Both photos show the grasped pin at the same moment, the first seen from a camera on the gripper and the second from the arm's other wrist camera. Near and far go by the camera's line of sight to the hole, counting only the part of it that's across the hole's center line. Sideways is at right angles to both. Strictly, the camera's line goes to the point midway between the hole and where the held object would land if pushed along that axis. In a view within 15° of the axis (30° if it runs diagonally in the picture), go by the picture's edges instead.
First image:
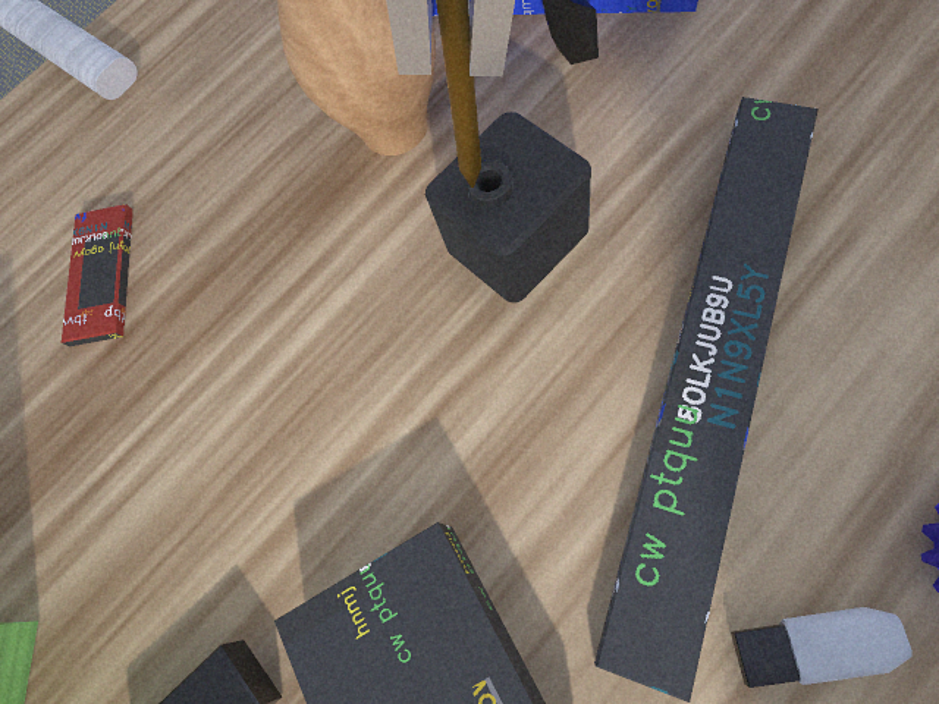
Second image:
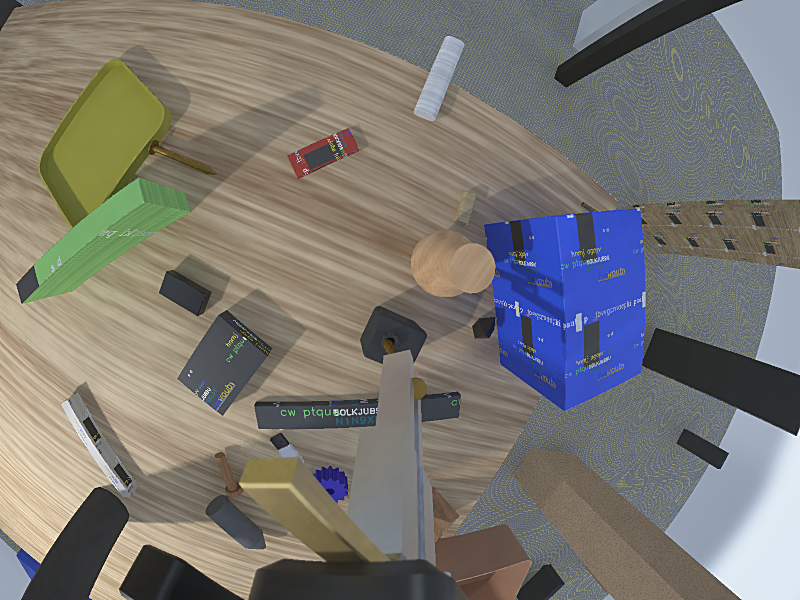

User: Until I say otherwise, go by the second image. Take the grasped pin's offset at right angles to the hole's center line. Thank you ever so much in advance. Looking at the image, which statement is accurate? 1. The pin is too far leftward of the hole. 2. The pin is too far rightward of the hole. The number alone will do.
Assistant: 1
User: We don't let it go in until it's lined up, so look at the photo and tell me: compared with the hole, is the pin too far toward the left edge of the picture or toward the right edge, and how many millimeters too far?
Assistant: Toward the left edge, 2 mm
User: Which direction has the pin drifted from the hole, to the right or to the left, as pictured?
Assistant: It has drifted to the left.
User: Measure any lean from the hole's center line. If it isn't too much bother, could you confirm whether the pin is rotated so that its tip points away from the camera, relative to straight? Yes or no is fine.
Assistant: No
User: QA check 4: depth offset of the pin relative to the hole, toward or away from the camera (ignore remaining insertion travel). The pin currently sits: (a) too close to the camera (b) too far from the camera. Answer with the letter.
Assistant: a
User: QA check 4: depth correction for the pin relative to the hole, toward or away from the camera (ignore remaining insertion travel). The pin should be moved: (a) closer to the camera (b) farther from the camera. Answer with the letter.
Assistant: b
